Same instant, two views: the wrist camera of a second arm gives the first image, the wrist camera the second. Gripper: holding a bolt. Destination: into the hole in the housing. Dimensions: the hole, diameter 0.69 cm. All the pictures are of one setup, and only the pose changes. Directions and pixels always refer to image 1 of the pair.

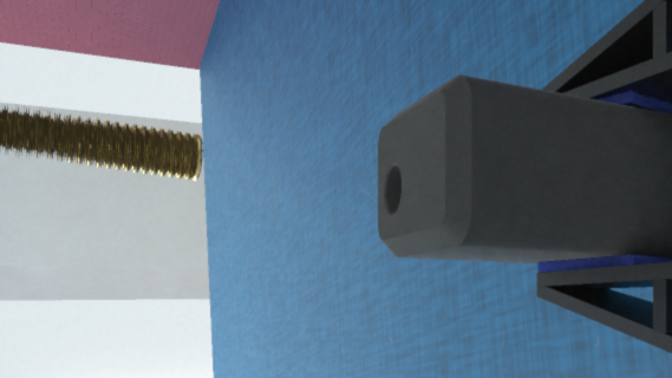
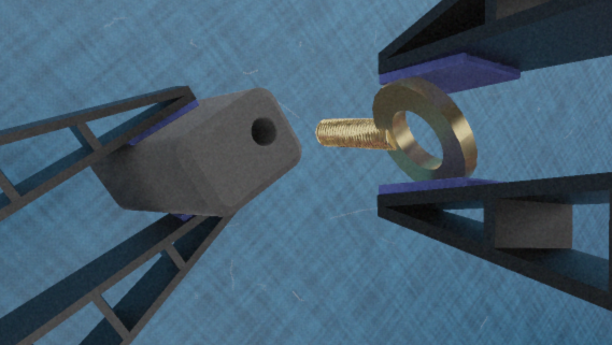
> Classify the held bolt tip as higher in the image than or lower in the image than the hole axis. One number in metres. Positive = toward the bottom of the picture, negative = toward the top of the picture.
-0.002
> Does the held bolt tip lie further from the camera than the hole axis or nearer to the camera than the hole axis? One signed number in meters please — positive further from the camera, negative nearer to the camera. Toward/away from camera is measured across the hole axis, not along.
0.000
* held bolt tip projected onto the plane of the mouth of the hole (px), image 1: (393, 178)
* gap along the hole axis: 0.026 m

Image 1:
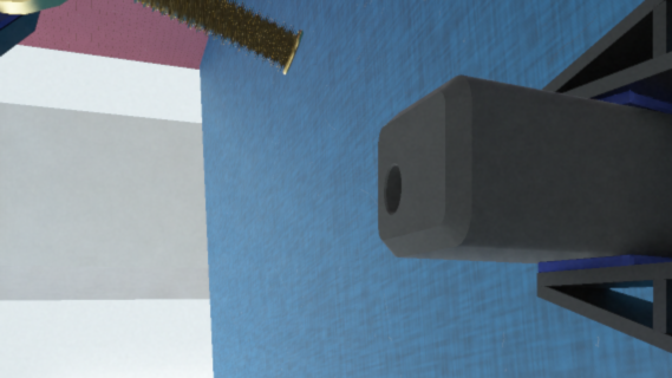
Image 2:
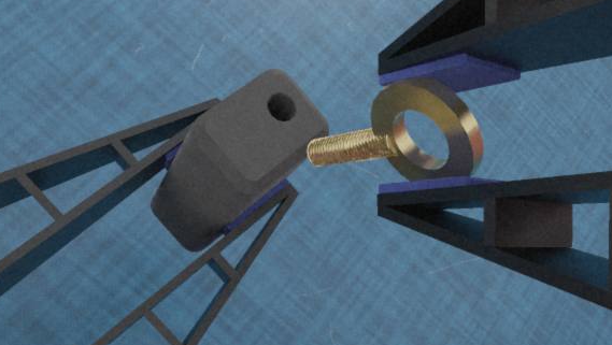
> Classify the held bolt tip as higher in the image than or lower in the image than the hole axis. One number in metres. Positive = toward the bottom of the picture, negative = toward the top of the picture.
-0.016
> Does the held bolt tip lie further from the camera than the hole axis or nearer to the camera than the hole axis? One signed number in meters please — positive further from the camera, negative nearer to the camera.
-0.006
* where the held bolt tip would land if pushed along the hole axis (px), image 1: (416, 74)
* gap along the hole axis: 0.016 m

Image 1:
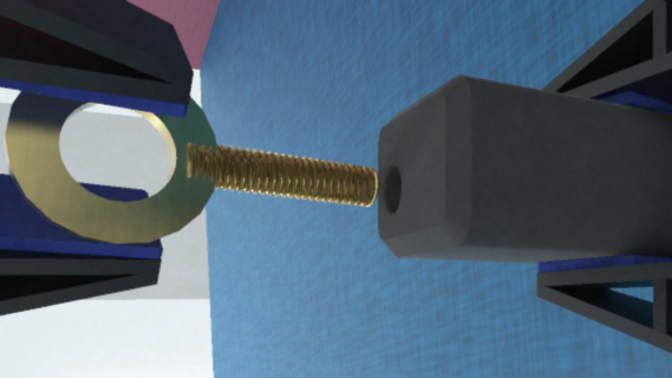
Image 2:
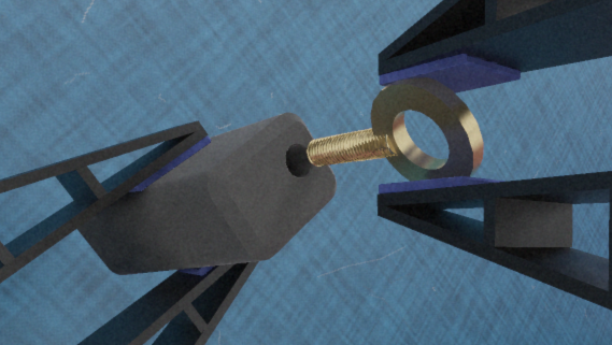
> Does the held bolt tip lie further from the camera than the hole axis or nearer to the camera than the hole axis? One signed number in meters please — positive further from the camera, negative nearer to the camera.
0.004
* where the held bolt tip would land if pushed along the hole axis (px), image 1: (383, 188)
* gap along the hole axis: 0.002 m

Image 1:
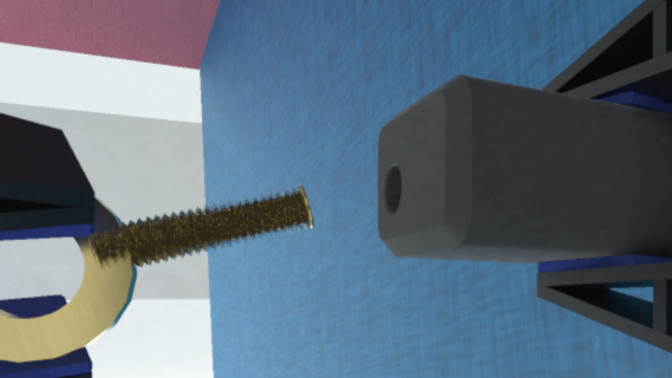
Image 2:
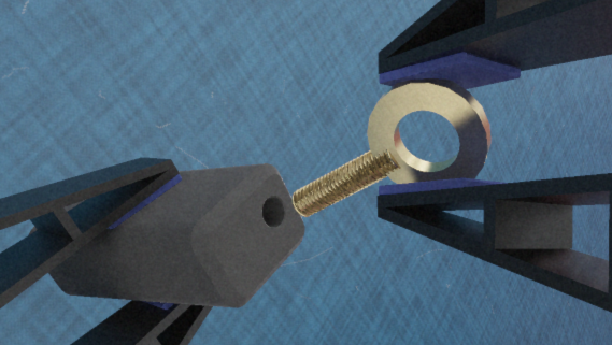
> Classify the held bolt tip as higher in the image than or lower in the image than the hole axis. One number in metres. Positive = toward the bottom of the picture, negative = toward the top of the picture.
0.003
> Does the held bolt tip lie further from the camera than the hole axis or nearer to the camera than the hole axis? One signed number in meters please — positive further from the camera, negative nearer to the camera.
-0.004
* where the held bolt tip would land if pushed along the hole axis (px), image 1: (400, 213)
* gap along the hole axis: 0.013 m

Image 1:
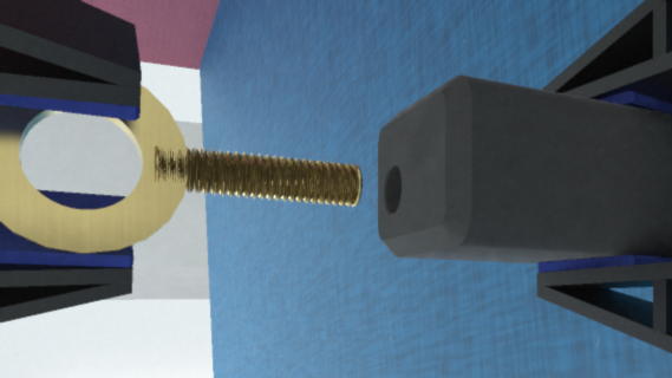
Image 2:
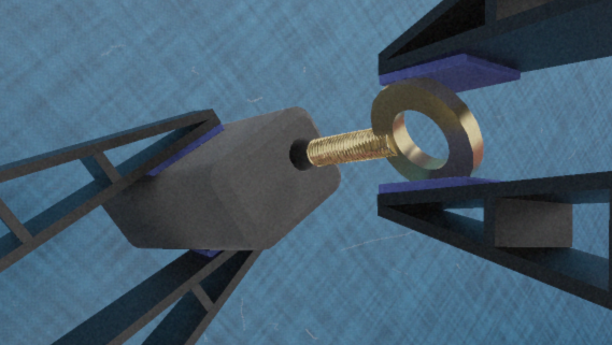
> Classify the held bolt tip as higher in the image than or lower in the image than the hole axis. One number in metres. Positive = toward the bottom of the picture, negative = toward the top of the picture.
0.000
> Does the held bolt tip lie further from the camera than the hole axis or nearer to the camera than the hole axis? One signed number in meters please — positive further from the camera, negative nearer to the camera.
0.000
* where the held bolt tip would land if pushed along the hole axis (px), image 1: (392, 189)
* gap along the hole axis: 0.005 m

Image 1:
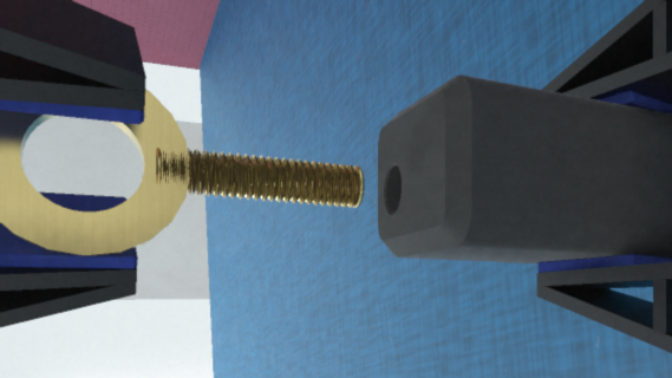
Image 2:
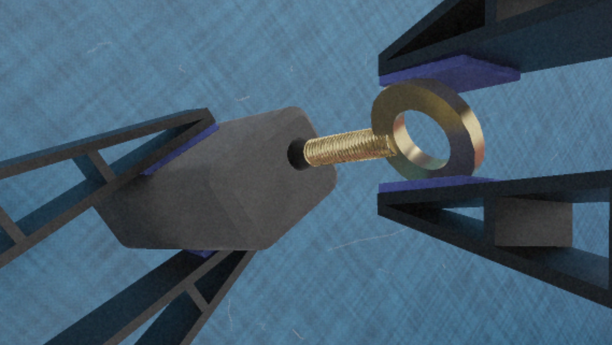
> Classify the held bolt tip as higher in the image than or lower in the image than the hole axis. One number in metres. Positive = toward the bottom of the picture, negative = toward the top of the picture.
0.000
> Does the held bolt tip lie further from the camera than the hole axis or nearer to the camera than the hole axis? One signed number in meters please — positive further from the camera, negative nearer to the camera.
0.000
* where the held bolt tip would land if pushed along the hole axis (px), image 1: (393, 190)
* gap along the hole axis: 0.005 m
